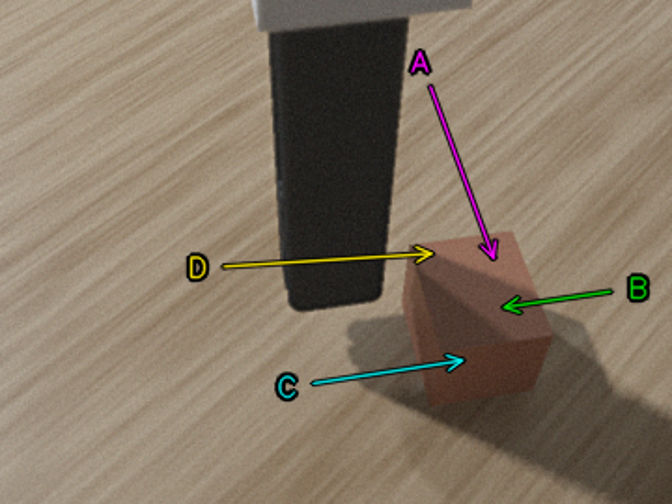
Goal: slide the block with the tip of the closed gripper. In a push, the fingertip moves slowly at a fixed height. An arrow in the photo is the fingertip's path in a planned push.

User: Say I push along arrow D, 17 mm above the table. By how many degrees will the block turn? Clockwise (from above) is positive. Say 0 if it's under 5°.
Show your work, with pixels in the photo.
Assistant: The push goes from [223, 266] to [431, 253].
In the photo, it goes mostly right.
The center of mass is at [471, 318]. Projected to the push's height, it's at [475, 302].
The push's line passes above the center of mass.
Pushing right, above the center of mass, turns it clockwise.
Answer: 35
